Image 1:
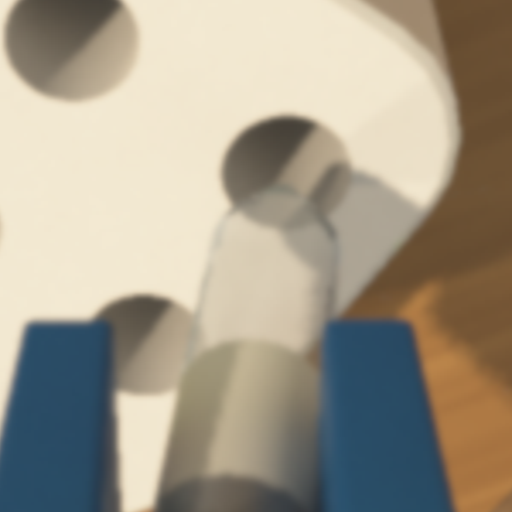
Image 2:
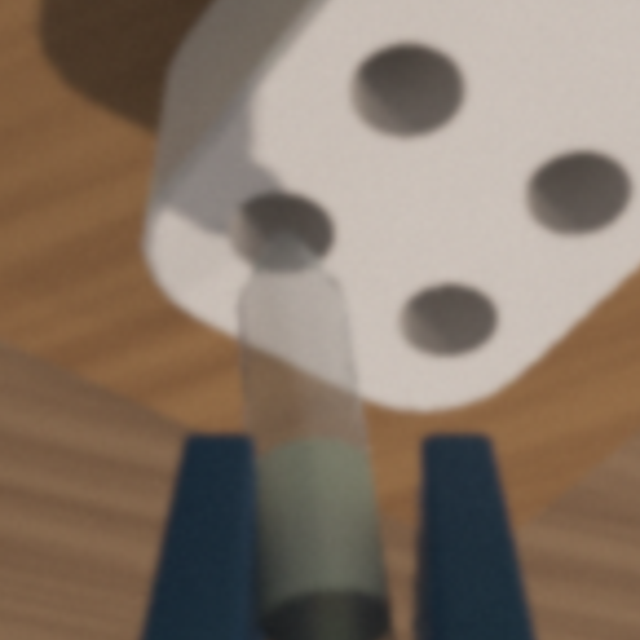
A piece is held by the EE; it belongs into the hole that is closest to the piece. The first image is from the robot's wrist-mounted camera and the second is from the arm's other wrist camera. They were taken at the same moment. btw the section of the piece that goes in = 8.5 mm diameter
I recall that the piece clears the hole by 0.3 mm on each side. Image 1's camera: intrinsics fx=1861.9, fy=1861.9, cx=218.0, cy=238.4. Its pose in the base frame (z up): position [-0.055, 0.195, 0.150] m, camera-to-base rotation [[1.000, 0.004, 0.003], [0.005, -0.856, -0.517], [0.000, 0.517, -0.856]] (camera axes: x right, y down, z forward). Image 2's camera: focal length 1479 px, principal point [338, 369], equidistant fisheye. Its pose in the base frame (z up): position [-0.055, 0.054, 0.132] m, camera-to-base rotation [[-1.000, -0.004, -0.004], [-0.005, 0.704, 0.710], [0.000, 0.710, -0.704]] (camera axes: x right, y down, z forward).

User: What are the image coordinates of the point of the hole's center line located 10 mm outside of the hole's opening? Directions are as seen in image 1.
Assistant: [291, 249]
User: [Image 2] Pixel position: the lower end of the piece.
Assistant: [284, 240]
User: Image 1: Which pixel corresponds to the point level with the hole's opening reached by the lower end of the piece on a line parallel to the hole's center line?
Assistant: [282, 183]
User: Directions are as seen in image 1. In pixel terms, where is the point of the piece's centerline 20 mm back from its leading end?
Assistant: [259, 357]
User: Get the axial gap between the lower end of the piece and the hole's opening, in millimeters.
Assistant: 2
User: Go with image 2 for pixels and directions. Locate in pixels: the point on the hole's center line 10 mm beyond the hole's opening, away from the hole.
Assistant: [278, 316]
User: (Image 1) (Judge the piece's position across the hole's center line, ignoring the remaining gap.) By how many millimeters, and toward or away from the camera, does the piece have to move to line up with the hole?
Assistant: 1 mm toward the camera.
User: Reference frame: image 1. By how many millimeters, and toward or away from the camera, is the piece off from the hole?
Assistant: 1 mm away from the camera.
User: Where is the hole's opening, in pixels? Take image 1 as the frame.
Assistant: [286, 173]
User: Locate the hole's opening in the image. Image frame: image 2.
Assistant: [281, 233]
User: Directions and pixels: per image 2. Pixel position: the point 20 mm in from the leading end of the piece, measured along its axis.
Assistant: [304, 426]
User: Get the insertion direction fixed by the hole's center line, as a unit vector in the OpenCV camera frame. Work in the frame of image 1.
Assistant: [0.00, -0.52, 0.86]
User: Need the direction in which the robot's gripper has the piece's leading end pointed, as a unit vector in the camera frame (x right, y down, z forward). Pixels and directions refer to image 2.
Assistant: [-0.10, -0.73, 0.68]
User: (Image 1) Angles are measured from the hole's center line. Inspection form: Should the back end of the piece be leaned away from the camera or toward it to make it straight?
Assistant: The back end should be leaned 2° away from the camera.
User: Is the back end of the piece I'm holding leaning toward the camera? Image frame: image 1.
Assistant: Yes.
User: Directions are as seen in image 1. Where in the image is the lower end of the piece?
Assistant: [283, 197]
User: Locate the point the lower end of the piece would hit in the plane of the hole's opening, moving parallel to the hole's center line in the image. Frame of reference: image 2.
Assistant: [284, 226]
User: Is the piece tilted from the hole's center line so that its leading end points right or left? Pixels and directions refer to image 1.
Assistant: Right
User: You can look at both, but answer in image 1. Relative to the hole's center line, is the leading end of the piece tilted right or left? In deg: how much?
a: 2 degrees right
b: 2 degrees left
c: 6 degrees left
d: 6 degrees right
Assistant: d
